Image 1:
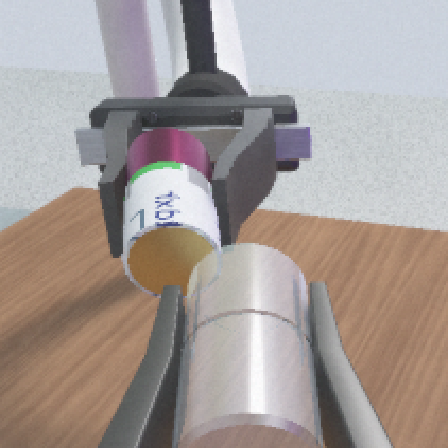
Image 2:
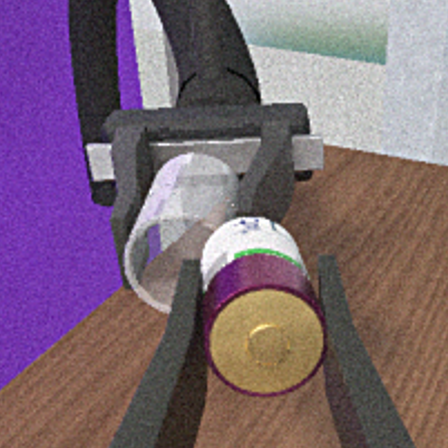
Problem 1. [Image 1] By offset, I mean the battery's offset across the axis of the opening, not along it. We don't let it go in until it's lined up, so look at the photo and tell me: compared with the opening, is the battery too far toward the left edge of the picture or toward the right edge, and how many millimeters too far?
Toward the left edge, 20.0 mm
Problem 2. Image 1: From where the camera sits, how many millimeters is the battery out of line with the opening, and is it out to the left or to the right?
20.0 mm, to the left
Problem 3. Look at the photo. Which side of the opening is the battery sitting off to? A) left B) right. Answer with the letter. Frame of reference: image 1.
A
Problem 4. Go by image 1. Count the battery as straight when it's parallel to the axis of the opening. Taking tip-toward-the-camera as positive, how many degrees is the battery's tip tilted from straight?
-3 degrees
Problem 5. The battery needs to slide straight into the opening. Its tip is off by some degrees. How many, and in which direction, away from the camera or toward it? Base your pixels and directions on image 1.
3 degrees, away from the camera.
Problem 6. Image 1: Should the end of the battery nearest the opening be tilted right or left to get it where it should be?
left
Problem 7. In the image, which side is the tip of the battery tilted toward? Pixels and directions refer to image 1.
Right
